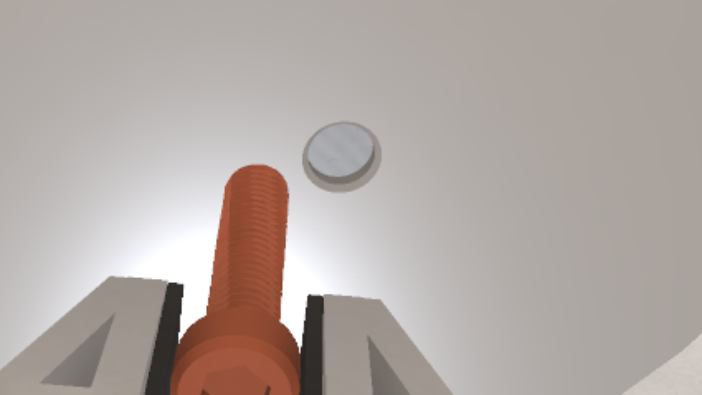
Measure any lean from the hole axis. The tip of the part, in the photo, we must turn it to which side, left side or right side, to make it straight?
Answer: left
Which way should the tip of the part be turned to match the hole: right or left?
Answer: Left
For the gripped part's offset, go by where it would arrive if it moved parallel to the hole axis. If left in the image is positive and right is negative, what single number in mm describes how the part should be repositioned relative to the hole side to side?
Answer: -7.1 mm
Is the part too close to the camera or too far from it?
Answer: Too close
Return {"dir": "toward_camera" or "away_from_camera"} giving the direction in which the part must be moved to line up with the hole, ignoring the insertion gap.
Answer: {"dir": "away_from_camera"}
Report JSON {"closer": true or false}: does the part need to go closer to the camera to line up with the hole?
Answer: {"closer": false}
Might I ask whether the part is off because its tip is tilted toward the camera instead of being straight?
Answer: No
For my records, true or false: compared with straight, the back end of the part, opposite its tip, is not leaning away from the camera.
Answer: True
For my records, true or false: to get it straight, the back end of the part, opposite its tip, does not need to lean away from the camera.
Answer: False
